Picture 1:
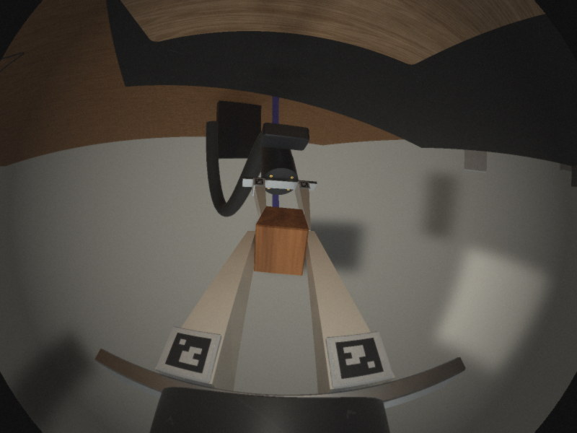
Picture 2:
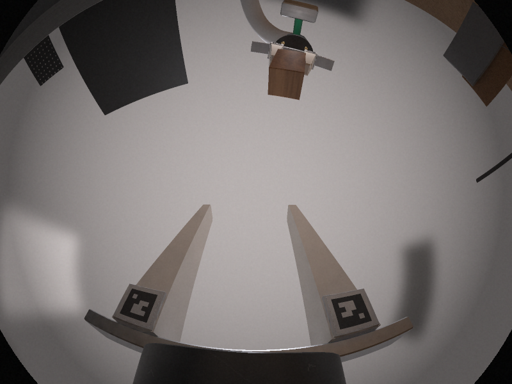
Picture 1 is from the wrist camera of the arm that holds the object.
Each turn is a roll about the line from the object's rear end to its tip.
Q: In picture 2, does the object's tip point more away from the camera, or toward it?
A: toward
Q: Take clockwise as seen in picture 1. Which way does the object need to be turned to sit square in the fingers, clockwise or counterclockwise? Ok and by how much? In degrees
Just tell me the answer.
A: counterclockwise, 5.5°
